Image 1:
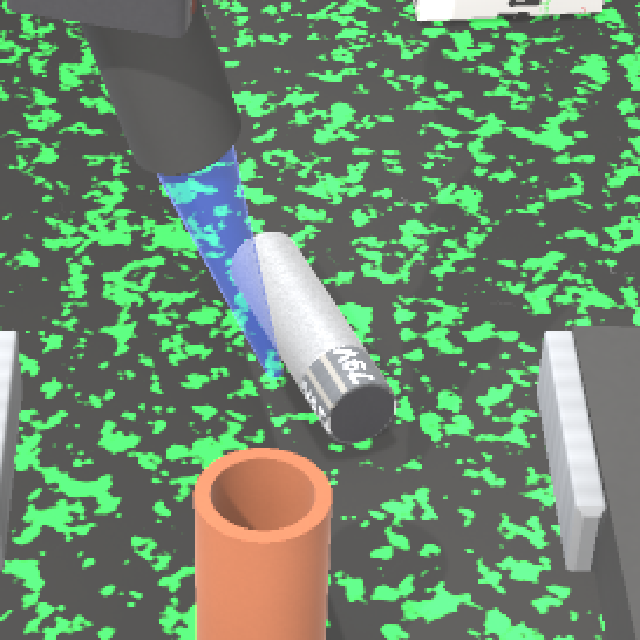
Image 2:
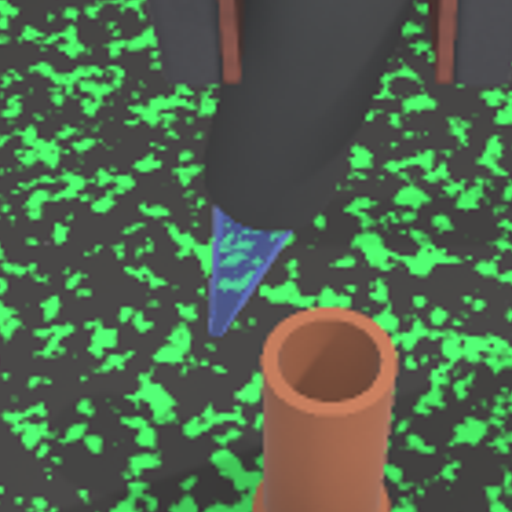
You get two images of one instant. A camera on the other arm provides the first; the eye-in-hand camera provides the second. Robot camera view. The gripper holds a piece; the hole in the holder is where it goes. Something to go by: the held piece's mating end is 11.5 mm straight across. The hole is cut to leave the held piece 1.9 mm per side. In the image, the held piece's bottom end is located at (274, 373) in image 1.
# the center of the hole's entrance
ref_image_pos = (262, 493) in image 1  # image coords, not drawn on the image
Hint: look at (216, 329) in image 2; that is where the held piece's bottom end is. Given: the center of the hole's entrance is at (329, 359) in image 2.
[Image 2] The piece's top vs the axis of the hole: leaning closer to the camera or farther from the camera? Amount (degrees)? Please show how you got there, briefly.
If it were straight, the piece would be seen about 36° from end-on
It's seen about 23° from end-on
Its top leans 36 - 23 = 13° closer to the camera, so its lower end points farther from the camera
=> closer, 13 degrees

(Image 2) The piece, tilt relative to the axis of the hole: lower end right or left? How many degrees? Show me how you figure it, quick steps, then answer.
Lower end at (216, 329)
50 mm back along its center line: (273, 159)
If it were straight, that would be at (204, 71)
The difference has a component of 71.3 px right
At about 8.9 px/mm, that's 71.3 / 8.9 = 8.0 mm
Its top leans asin(8.0 / 50) = 9° that way, so its lower end points left
=> left, 9 degrees

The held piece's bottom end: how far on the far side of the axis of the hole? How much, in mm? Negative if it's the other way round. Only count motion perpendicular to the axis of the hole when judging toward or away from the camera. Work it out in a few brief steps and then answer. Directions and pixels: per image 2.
Image 2: lower end at (216, 329), hole at (329, 359)
Image 1: lower end at (274, 373), hole at (262, 493)
Let g be the gap along the axis, d the offset away from image 2's camera, and s the offset to the right in image 2
s ≈ -16.3 mm
In image 2 it looks 3.3 mm out along the axis: 0.57 g + 0.82 d + 0.06 s = 3.3
In image 1 it looks 17.8 mm out along the axis: 0.73 g - 0.11 d - 0.67 s = 17.8
Solving: g = 9.2 mm, d = -1.2 mm
=> -1.2

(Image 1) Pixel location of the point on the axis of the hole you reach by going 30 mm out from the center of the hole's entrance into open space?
(265, 331)

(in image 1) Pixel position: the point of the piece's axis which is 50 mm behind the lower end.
(179, 118)

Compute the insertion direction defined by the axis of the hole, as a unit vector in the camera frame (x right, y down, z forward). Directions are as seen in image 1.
[0.00, 0.74, 0.67]

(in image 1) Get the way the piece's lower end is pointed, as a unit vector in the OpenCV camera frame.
[0.27, 0.64, 0.72]

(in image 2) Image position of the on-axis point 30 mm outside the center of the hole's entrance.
(336, 229)

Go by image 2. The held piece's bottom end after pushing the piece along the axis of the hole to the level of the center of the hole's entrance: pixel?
(218, 365)

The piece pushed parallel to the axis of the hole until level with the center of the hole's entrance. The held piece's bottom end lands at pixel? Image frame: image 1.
(273, 420)
